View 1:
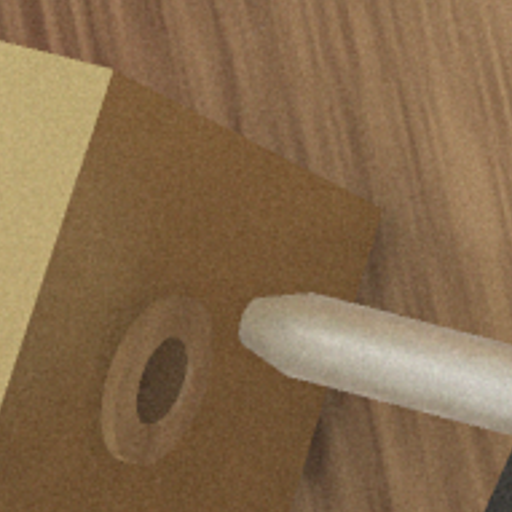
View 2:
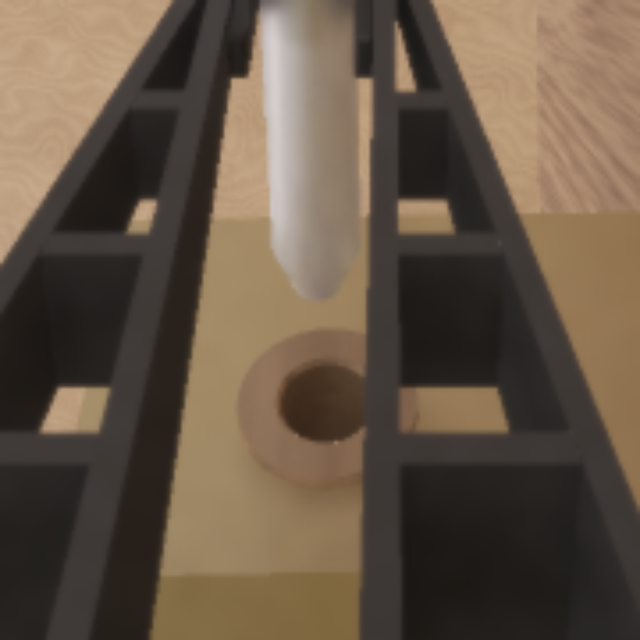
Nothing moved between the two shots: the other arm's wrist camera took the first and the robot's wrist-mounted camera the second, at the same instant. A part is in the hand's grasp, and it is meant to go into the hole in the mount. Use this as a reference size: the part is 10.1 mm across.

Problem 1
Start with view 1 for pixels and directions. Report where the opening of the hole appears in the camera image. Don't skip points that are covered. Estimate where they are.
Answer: (165, 381)

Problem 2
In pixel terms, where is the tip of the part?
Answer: (252, 321)

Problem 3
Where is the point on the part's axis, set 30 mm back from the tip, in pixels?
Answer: (494, 385)

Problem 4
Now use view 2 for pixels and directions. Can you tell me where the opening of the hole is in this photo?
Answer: (327, 399)

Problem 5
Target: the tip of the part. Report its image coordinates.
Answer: (318, 281)

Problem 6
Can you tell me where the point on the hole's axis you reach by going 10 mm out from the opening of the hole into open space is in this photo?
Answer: (325, 334)

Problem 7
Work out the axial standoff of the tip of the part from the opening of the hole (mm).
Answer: 8.3 mm

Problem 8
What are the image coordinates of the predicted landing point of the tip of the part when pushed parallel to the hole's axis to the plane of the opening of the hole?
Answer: (319, 334)

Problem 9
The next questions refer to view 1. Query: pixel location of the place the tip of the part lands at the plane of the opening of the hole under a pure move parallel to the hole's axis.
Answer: (186, 304)
